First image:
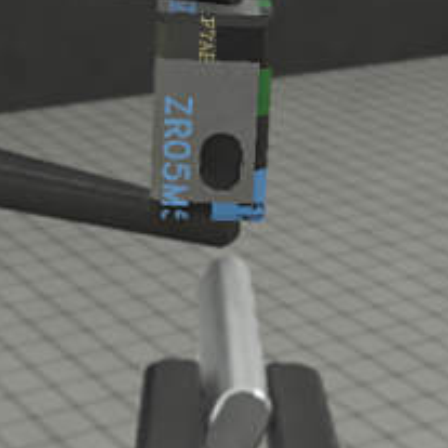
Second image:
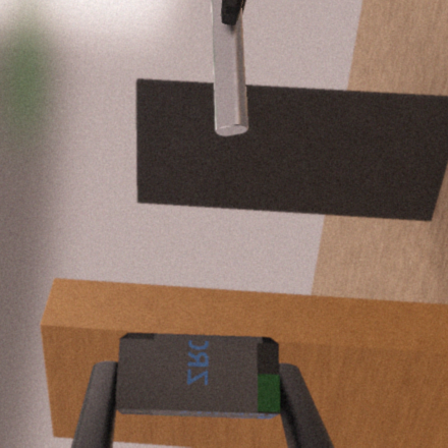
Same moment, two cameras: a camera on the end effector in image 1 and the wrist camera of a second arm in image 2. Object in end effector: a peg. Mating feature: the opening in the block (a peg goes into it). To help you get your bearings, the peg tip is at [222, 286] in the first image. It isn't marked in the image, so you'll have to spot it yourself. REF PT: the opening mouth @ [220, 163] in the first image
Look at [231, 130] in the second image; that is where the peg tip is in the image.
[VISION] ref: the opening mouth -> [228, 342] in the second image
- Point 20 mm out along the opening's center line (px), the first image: [225, 202]
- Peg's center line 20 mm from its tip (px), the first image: [228, 343]
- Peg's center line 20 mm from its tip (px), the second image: [228, 62]
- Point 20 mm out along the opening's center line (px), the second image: [229, 257]
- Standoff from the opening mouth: 53.0 mm
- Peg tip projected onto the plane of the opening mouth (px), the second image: [230, 341]
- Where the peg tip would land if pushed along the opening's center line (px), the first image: [211, 165]
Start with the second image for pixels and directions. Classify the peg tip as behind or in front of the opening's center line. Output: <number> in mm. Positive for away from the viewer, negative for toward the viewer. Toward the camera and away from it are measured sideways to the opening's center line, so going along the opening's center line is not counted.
-1.5
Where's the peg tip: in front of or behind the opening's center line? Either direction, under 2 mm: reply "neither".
neither
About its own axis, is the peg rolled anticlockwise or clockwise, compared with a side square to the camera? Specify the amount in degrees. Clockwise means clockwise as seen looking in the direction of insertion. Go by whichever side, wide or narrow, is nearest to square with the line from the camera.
18° clockwise
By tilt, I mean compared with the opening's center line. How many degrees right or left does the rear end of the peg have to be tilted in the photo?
2° right.
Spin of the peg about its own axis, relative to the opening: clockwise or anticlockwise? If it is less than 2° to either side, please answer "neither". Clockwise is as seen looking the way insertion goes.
Clockwise
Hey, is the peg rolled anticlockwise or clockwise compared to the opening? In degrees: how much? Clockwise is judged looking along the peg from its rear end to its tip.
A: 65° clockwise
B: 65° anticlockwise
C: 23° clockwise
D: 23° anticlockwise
C
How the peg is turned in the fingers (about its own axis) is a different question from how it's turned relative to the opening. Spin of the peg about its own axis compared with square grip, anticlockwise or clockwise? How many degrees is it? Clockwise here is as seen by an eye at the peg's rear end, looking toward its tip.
23° clockwise
